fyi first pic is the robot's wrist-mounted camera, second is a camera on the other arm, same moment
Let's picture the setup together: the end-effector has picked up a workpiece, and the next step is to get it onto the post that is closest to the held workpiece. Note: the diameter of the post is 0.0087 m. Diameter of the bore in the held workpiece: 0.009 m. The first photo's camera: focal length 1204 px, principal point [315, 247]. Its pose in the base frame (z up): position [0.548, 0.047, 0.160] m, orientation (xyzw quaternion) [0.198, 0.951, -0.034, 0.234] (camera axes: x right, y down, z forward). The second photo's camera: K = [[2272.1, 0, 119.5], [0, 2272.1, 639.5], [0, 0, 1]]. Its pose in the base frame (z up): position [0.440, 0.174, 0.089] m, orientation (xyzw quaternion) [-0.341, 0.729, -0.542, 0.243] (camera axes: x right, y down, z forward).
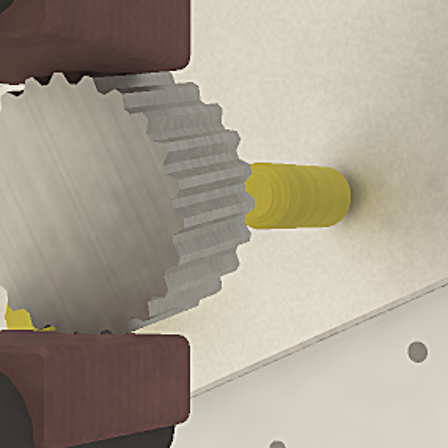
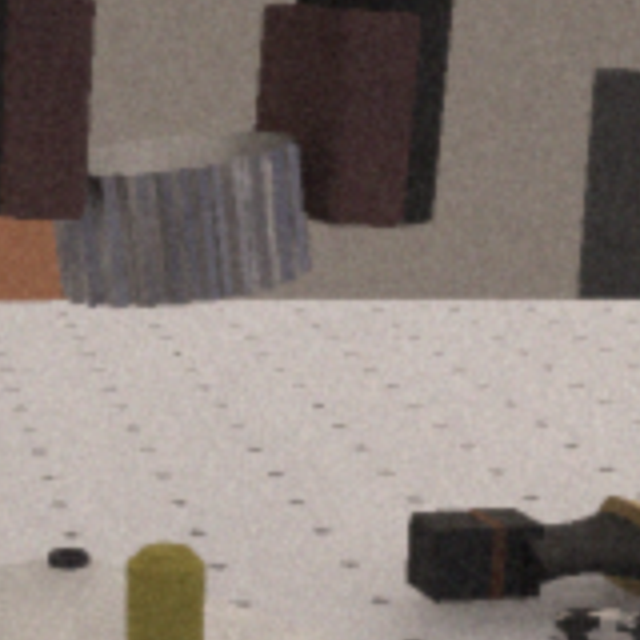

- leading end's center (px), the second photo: [186, 279]
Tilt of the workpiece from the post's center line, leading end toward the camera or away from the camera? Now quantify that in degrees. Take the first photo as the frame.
0°
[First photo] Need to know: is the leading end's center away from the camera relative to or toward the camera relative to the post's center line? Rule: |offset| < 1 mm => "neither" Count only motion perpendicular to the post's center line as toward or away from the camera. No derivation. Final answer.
toward
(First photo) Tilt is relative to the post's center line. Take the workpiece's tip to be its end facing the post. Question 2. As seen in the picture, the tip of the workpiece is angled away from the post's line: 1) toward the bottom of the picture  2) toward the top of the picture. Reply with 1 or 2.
2
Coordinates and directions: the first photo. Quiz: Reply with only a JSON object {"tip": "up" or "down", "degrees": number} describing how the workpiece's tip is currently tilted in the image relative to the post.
{"tip": "up", "degrees": 8}
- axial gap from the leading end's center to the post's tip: 30 mm
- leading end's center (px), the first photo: [147, 192]
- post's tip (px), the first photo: [253, 195]
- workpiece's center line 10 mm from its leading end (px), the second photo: [176, 183]
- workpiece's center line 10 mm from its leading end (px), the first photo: [88, 205]
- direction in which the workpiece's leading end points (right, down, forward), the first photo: [0.45, -0.17, 0.88]
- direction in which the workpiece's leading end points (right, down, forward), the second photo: [0.12, 0.93, 0.34]
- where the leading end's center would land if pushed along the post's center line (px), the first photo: [285, 195]
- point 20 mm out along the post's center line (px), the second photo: [170, 368]
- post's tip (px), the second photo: [166, 548]
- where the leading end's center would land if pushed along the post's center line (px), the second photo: [180, 559]
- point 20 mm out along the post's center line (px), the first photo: [165, 194]
